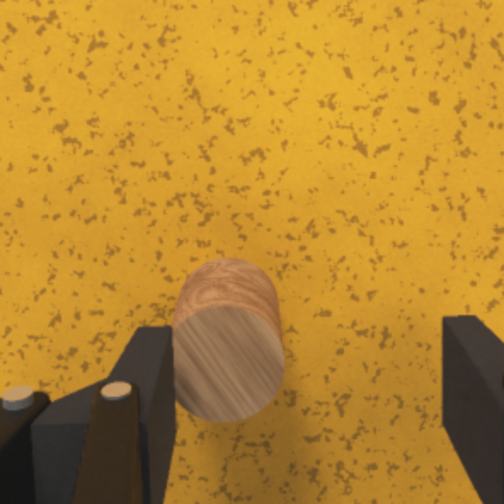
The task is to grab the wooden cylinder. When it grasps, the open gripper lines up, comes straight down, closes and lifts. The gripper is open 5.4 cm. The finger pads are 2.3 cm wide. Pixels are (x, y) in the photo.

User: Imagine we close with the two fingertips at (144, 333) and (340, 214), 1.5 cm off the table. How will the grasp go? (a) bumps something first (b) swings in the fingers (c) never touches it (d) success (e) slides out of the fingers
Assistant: d
